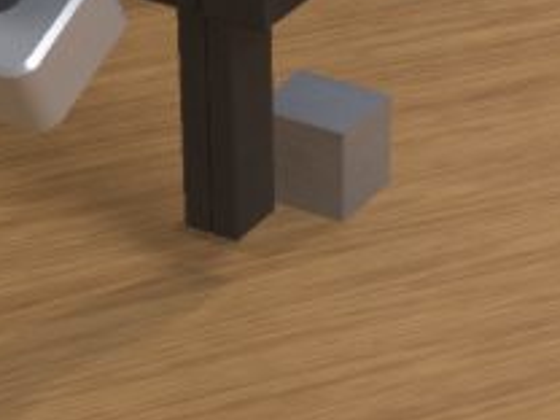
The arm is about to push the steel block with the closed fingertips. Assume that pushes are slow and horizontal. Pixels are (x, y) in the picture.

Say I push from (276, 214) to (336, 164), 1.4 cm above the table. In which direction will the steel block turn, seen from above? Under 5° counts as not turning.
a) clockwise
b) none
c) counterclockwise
c
